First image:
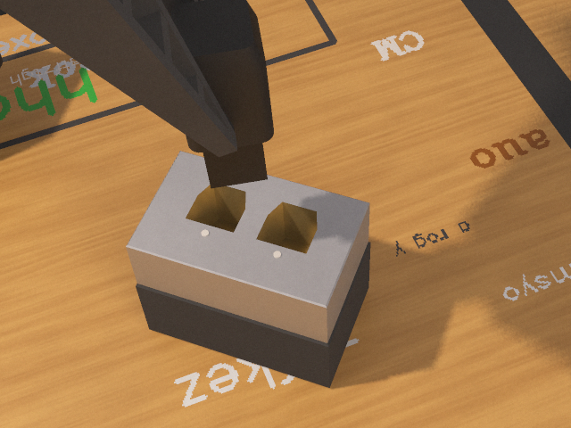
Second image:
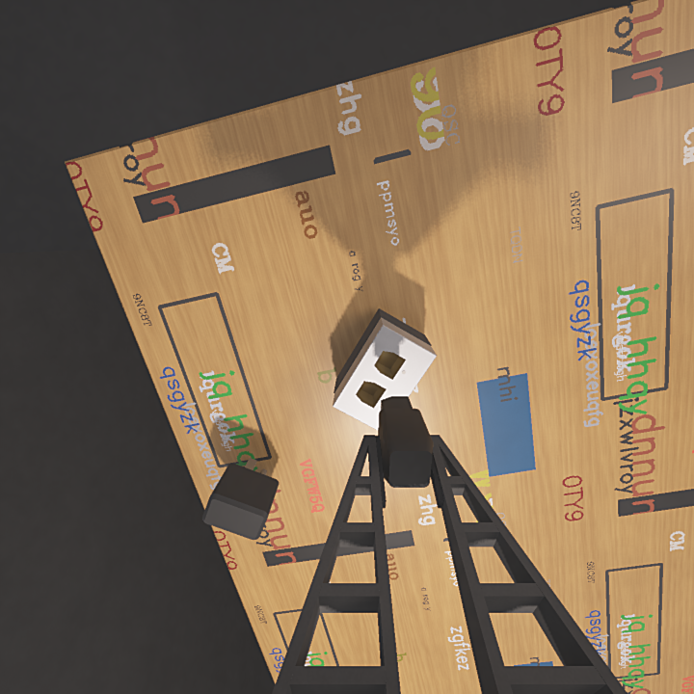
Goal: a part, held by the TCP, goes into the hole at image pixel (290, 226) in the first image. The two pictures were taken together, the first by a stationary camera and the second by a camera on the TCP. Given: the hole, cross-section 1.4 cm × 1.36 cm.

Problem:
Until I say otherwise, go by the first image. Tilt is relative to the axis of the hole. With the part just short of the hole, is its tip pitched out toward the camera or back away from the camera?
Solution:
Back away from the camera
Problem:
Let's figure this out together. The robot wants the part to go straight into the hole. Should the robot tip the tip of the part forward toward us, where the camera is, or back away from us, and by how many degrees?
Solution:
Forward toward us, 2 degrees.
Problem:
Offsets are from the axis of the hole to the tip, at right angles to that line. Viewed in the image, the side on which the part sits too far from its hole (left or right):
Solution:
Left
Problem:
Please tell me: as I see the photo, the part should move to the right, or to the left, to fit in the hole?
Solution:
To the right
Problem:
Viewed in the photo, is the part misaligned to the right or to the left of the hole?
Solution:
Left
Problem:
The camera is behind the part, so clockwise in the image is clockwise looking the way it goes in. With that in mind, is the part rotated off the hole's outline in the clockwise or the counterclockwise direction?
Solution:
It's rotated off in the counterclockwise direction.
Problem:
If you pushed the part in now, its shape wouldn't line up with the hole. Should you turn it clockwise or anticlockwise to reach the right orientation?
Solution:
Turn it clockwise.
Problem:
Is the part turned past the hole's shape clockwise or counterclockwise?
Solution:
counterclockwise
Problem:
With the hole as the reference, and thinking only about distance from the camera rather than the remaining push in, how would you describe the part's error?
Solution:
Closer to the camera than the target
